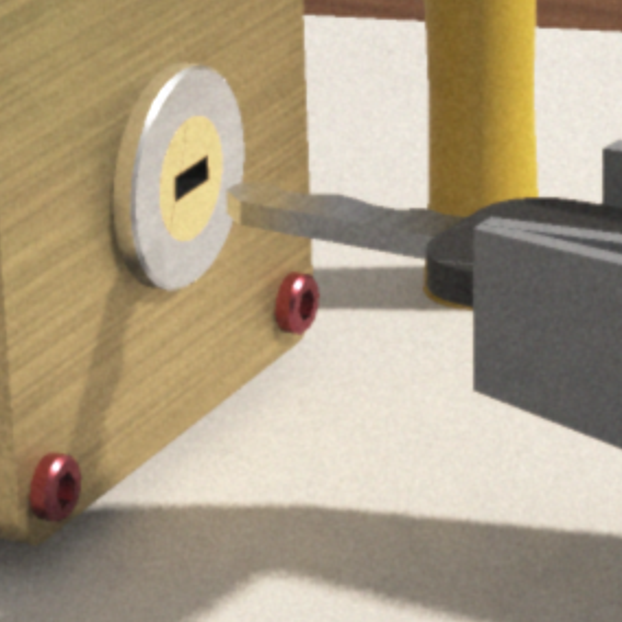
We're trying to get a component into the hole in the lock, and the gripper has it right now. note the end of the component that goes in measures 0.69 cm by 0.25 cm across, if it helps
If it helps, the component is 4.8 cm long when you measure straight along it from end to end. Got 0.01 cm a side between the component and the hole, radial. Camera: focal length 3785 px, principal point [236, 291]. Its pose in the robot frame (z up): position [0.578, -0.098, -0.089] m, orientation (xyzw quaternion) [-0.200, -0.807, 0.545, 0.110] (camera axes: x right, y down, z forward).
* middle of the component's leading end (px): [231, 198]
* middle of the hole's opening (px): [191, 178]
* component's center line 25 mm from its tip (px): [453, 238]
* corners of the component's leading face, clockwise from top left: [226, 189], [237, 183], [237, 207], [226, 213]
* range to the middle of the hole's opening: 38.3 cm
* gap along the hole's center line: 7 mm
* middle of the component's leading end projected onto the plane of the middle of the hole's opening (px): [171, 188]

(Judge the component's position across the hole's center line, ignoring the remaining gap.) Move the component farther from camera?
Yes

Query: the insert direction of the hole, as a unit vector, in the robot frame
[0.57, -0.82, 0.00]

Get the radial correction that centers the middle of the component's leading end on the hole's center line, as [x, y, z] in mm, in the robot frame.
[-3.3, -2.3, -0.3]

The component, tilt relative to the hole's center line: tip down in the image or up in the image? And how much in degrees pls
up, 1.1°

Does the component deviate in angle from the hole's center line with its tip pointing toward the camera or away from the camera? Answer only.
away

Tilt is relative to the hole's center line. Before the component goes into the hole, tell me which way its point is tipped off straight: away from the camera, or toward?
Away

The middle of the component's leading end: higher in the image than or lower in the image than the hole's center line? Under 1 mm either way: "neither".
lower
